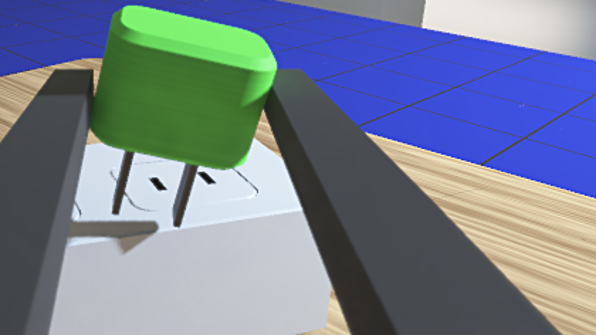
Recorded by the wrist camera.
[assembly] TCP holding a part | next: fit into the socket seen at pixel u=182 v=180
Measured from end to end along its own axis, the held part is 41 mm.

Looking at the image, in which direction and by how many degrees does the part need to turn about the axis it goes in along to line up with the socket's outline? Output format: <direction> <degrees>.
counterclockwise 20

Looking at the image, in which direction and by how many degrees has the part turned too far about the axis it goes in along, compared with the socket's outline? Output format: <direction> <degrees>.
clockwise 20

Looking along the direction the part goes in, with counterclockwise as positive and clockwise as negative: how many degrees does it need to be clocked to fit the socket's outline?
20°

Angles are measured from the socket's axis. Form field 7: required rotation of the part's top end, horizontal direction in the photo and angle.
Left, 11°

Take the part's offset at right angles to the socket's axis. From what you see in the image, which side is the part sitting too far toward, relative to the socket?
The left

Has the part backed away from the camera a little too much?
No

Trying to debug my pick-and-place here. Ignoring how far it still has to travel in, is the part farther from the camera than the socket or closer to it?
Closer

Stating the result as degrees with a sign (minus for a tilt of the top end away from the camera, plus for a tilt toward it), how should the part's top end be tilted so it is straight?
-6°
